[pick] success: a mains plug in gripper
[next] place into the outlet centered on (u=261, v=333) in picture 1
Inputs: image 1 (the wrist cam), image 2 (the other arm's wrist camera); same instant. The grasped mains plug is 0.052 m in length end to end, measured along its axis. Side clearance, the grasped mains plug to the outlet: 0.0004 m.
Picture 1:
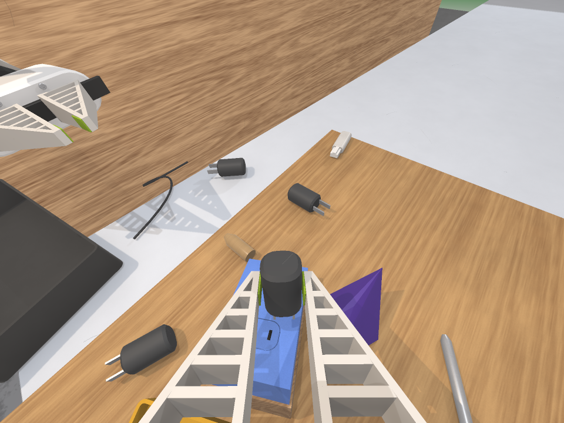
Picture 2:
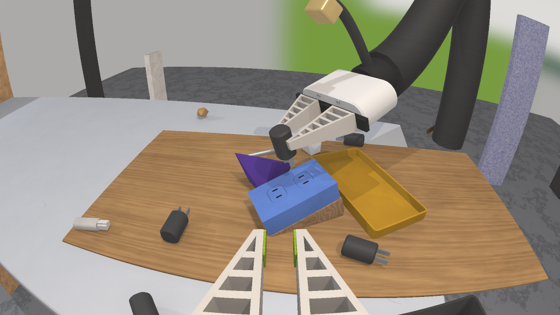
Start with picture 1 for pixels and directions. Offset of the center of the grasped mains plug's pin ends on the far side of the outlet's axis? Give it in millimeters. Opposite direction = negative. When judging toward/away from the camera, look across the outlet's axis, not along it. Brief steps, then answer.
Picture 1: tip at (284, 315), outlet at (261, 333)
Picture 2: tip at (289, 164), outlet at (303, 179)
Let g be the gap along the axis, d the offset away from picture 1's camera, and s the offset to the right in picture 1
s ≈ 16.6 mm
In picture 1 it looks 8.1 mm out along the axis: 0.46 g + 0.88 d - 0.09 s = 8.1
In picture 2 it looks 22.1 mm out along the axis: 0.74 g - 0.35 d + 0.58 s = 22.1
Solving: g = 17.6 mm, d = 1.7 mm
Answer: 1.7
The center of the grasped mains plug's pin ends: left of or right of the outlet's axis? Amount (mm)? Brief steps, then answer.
Tip at (284, 315), outlet at (261, 333)
Gap along the axis ≈ 17.7 mm
Pushed straight in, it lands at (284, 328)
Its miss has a component of 23.2 px right
Scale that way ≈ 1.4 px/mm
Offset = 23.2 / 1.4 = 16.6 mm
Answer: right, 16.6 mm
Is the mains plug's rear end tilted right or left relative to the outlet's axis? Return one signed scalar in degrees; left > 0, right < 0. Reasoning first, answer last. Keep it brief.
Tip at (284, 315)
50 mm back along its center line: (280, 265)
If it were straight, that would be at (284, 264)
The difference has a component of 3.8 px left
At about 1.81 px/mm, that's 3.8 / 1.81 = 2.1 mm
Its rear end leans asin(2.1 / 50) = 2° that way, so its tip points right
Answer: 2
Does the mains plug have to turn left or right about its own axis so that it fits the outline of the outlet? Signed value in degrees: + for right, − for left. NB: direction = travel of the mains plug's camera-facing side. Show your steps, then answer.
Across its tip, its midline runs from (273, 315) to (294, 315)
Matched to the outlet, that would run from (274, 313) to (294, 317)
So it's rolled about 12° right
Answer: -12
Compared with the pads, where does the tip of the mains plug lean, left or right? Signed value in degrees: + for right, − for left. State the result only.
2
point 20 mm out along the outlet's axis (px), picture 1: (259, 317)
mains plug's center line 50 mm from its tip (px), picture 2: (279, 130)
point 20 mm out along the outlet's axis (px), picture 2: (299, 167)
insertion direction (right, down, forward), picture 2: [0.28, 0.75, 0.59]
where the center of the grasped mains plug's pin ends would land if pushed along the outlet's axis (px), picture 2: (293, 174)
